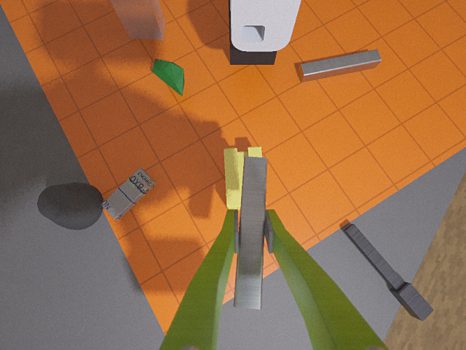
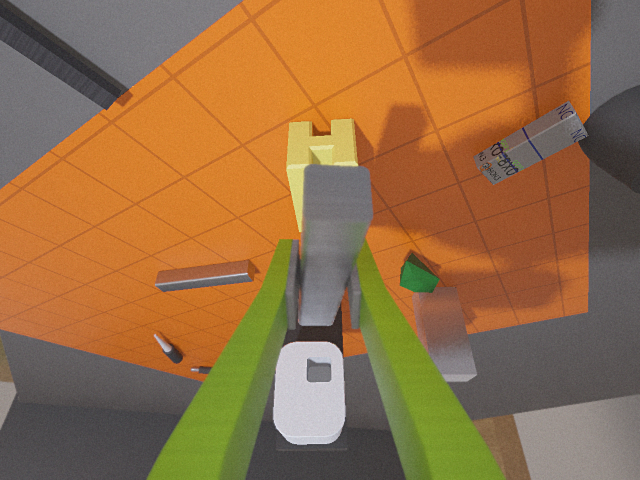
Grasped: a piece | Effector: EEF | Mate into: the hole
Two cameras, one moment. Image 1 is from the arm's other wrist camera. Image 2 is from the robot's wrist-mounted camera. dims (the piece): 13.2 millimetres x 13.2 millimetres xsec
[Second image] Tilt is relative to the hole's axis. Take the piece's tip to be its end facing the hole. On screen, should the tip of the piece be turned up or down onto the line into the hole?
down

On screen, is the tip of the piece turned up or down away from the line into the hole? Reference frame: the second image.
up

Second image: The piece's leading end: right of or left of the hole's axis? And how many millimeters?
0.0 mm

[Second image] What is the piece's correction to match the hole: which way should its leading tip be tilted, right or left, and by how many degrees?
Right, 4 degrees

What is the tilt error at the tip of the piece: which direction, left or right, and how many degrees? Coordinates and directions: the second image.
Left, 4°
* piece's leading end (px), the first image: [255, 161]
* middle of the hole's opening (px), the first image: [253, 34]
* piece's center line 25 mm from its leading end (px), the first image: [252, 203]
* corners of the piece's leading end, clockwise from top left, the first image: [244, 155], [268, 157], [265, 166], [243, 164]
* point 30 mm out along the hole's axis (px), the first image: [253, 76]
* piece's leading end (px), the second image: [315, 308]
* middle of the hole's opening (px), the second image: [319, 369]
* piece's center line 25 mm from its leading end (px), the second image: [320, 285]
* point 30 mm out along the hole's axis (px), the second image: [318, 353]
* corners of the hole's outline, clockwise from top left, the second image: [306, 356], [331, 356], [331, 382], [306, 382]
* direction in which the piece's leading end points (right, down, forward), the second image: [-0.07, 0.45, 0.89]
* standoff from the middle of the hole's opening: 84.5 mm
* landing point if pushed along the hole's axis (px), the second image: [319, 368]
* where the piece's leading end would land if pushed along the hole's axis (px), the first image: [253, 35]
